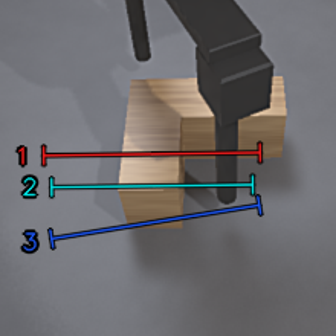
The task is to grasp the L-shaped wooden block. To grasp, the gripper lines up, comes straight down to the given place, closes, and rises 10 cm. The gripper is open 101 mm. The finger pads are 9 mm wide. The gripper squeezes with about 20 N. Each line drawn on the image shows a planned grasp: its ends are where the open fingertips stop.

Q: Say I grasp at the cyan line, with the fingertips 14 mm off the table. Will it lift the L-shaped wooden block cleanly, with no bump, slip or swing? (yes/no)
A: yes
